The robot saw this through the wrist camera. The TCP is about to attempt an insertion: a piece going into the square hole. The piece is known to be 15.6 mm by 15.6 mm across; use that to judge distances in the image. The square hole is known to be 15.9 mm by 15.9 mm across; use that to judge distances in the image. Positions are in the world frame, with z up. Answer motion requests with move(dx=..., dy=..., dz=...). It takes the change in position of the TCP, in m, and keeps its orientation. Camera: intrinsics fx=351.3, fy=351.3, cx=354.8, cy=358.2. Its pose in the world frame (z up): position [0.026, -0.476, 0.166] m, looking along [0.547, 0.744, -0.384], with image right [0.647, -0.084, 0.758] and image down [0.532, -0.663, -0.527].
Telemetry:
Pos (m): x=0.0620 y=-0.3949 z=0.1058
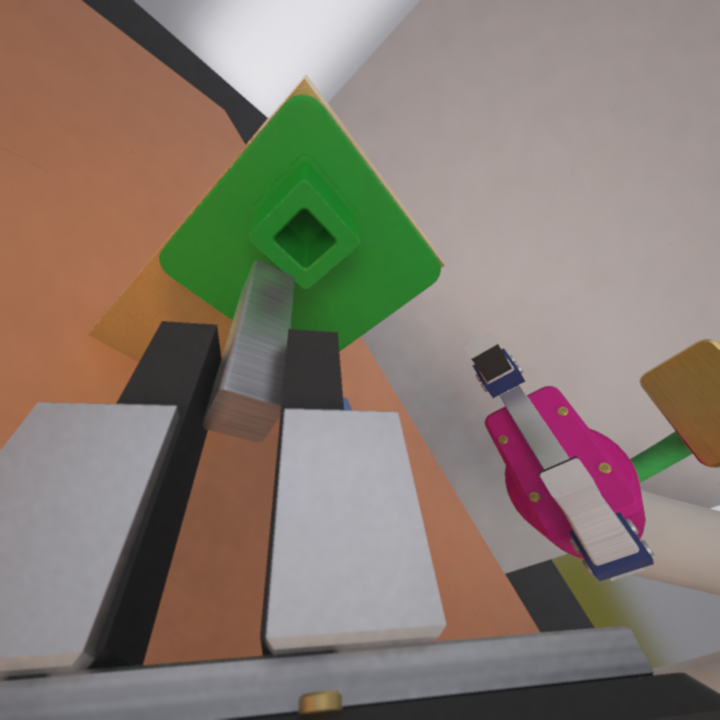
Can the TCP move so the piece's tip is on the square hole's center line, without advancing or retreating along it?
move(dx=-0.0026, dy=0.0000, dz=0.0222)
